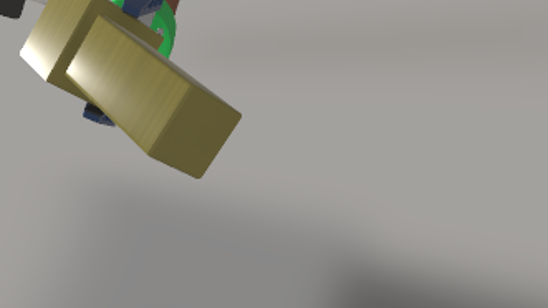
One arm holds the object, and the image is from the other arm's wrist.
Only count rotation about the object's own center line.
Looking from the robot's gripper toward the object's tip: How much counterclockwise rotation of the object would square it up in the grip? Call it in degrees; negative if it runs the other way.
-12
